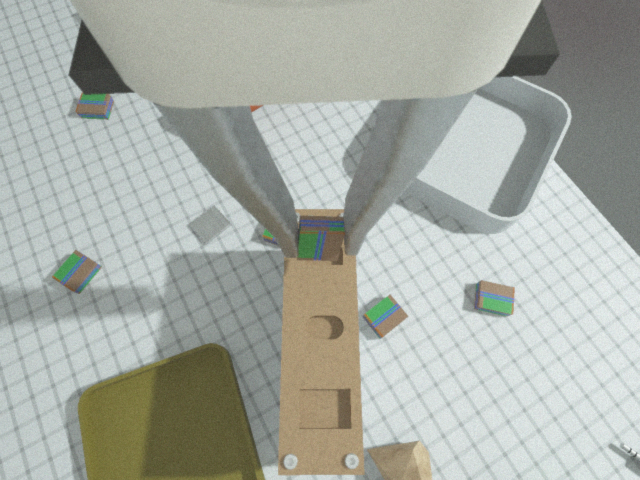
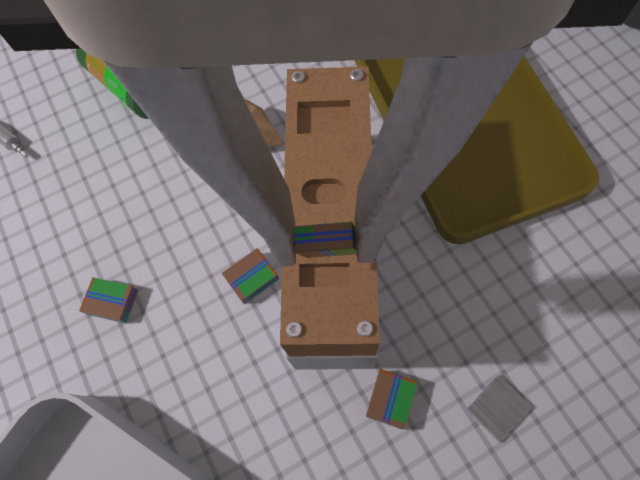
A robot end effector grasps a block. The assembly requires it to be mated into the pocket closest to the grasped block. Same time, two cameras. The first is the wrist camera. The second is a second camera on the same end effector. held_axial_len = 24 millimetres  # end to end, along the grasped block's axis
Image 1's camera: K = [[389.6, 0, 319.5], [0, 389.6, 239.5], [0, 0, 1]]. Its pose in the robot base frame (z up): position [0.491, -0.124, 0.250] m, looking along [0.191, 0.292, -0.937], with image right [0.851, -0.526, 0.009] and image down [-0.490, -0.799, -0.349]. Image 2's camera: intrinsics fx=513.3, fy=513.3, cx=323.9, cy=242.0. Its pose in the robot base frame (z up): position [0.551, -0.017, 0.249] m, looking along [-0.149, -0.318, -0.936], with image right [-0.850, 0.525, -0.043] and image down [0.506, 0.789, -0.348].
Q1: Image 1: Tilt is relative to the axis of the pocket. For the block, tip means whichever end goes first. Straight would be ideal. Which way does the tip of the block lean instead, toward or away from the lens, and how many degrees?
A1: Toward the lens, 15°
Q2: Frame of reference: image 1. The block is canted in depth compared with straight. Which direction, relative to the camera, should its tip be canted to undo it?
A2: Away from the camera
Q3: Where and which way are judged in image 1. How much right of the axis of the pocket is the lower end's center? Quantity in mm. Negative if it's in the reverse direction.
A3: -3.6
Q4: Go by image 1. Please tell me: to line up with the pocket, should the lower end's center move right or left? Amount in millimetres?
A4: 3.6 mm right
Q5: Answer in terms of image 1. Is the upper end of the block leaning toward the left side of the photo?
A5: No
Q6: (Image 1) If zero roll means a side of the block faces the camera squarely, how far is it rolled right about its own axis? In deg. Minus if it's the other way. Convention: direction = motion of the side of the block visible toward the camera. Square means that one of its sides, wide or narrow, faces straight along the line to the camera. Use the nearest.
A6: 12
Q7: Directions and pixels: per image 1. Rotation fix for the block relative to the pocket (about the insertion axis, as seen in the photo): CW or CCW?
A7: CW
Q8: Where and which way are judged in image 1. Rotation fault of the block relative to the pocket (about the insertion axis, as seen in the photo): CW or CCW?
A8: CCW
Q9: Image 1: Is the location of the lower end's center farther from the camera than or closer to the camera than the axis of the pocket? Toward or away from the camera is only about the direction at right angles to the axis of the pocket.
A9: closer
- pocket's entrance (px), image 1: (323, 256)
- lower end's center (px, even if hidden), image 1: (316, 253)
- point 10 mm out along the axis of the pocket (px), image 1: (324, 250)
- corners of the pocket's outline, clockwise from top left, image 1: (304, 247), (342, 247), (343, 265), (304, 265)
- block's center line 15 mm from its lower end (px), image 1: (320, 235)
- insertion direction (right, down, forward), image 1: [-0.01, 0.35, 0.94]
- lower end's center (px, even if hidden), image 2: (332, 244)
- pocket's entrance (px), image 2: (324, 275)
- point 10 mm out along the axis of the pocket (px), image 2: (323, 267)
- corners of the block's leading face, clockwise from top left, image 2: (306, 235), (356, 231), (357, 253), (308, 256)
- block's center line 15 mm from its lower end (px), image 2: (326, 239)
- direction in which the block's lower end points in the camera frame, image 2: [0.14, 0.10, 0.98]
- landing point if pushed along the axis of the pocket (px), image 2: (333, 262)
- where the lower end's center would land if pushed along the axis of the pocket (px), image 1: (316, 265)
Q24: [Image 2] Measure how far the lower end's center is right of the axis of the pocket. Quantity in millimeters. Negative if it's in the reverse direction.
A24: 4.4
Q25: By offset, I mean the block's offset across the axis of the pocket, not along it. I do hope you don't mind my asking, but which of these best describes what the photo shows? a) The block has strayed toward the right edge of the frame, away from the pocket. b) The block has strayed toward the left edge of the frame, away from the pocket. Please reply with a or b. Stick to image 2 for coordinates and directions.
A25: a
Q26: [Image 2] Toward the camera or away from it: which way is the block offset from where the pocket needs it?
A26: Away
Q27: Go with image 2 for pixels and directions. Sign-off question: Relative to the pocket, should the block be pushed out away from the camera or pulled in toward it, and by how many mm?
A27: In toward the camera, 4.9 mm
